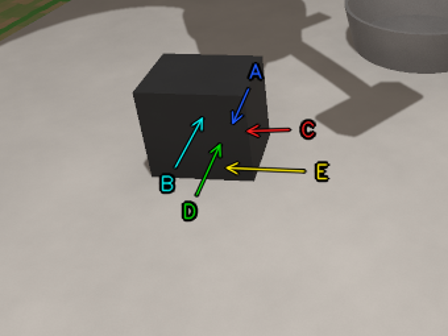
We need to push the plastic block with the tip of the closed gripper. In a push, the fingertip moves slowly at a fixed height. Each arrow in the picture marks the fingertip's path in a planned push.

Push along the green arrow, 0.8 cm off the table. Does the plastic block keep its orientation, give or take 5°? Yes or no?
No
